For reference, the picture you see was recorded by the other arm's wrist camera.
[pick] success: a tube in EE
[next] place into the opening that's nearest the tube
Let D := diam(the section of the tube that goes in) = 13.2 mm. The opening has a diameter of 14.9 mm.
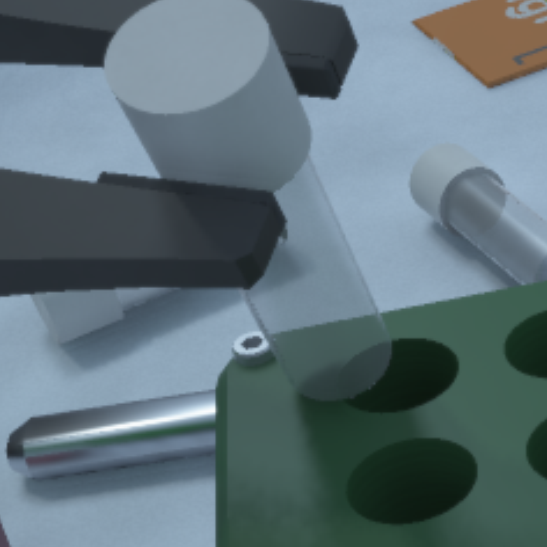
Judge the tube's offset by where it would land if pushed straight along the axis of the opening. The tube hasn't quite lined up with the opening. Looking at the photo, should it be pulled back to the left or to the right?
It should be pulled back to the right.
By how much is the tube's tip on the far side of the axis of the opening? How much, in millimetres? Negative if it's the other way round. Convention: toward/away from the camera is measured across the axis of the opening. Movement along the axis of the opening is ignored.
+3.1
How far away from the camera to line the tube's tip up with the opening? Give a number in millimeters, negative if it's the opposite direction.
-3.1
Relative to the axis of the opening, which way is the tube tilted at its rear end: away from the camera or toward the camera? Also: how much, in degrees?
toward, 18 degrees
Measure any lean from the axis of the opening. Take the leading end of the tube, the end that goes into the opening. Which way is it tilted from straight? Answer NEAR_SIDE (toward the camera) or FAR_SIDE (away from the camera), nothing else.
FAR_SIDE
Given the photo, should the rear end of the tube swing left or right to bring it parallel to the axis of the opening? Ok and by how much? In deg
right, 6 degrees
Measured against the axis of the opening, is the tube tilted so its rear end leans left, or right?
left
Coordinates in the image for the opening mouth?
x=398, y=374
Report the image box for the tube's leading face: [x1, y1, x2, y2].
[291, 319, 388, 400]
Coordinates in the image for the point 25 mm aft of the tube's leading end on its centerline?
x=274, y=227
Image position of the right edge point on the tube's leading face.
x=387, y=344
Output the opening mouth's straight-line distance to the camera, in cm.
21.2 cm
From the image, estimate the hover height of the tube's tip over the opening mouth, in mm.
2.0 mm
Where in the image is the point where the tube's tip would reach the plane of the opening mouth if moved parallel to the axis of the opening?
x=344, y=373
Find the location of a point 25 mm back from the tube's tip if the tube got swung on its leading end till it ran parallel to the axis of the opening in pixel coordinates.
x=286, y=178
